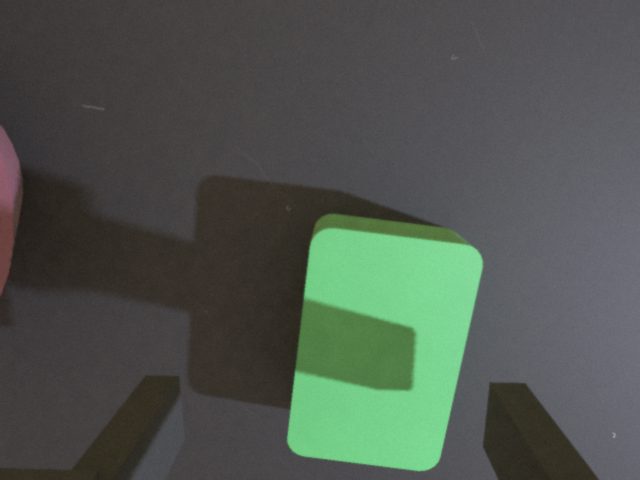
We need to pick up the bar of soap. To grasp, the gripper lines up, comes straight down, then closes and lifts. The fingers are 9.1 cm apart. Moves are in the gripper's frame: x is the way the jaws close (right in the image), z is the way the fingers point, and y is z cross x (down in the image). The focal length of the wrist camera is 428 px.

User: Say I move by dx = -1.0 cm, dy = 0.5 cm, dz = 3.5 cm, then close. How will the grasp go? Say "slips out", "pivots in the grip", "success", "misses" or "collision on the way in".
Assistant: collision on the way in
